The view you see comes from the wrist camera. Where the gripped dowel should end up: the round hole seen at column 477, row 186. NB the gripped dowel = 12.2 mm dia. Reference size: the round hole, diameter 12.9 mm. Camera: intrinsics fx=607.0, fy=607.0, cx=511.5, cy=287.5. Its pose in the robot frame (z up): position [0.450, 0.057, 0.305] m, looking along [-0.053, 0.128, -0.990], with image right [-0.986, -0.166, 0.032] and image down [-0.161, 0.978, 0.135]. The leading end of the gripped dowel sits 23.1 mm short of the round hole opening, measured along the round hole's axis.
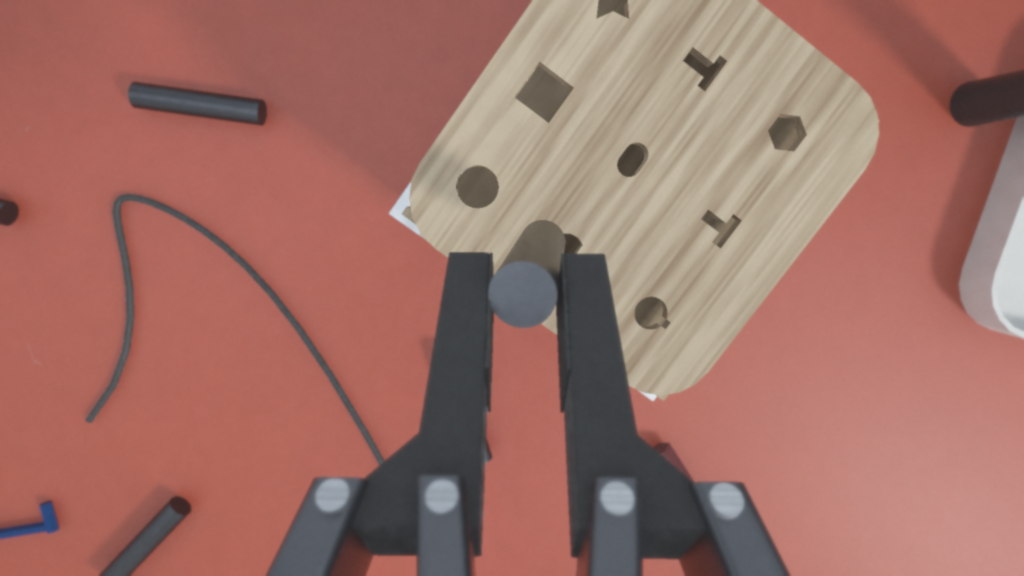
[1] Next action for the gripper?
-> Swing the gripped dowel's upper end 8° to the right and 6° toward the top of the picture, pivoting on its bottom. Move the gripped dowel 18 mm to the left and 15 mm toward the top of the picture. Then push it straight in.
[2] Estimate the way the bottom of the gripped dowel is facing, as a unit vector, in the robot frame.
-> [-0.12, -0.12, -0.99]
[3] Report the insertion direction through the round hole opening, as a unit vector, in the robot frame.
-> [0.00, 0.00, -1.00]
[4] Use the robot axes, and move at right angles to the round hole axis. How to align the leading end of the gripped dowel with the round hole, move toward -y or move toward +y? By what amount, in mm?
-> -y, 12 mm
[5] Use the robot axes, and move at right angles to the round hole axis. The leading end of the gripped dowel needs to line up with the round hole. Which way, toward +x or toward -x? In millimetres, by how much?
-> +x, 20 mm
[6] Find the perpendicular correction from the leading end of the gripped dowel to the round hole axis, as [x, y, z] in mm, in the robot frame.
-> [20.3, -12.2, 0.0]
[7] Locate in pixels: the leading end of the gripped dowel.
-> (542, 242)
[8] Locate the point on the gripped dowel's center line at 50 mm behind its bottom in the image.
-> (526, 284)
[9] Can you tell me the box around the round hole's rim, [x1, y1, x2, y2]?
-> [456, 165, 498, 208]
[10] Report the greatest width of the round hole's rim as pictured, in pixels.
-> 43 px
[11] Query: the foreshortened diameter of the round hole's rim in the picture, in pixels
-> 42 px
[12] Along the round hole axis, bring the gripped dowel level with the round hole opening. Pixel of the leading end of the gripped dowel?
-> (536, 237)
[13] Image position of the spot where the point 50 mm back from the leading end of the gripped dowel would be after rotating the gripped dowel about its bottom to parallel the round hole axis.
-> (564, 258)
